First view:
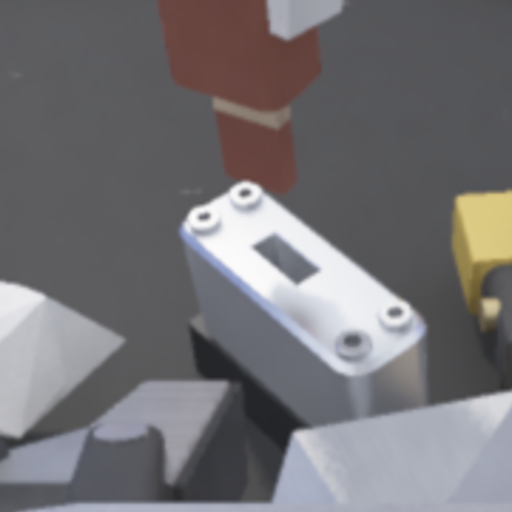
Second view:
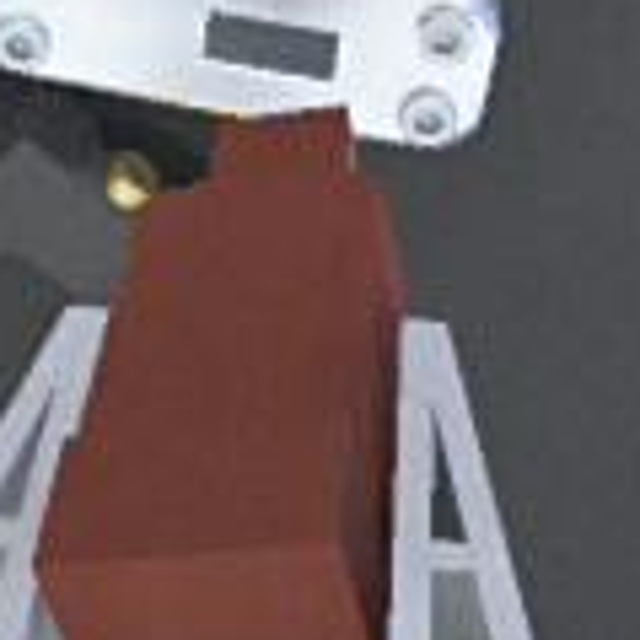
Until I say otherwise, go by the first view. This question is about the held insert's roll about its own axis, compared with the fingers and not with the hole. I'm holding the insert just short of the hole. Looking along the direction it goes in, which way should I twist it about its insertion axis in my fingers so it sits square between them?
Clockwise

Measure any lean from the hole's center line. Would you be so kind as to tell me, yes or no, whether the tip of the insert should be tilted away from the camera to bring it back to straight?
Yes

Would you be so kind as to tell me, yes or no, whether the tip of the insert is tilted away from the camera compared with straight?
No

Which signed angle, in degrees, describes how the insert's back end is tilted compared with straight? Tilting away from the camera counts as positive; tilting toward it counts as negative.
+2°

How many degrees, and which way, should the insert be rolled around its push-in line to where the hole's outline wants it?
20° clockwise.

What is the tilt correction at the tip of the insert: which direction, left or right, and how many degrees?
Right, 2°

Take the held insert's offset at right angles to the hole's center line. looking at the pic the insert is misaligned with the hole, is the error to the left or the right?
to the left

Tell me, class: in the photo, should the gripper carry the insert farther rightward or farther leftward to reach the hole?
It should carry it farther rightward.

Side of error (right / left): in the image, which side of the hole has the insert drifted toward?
Left

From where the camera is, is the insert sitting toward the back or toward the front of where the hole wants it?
back

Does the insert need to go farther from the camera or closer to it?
Closer to the camera, by 2.9 mm.

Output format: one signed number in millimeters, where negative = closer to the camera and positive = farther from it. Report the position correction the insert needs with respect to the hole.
-2.9
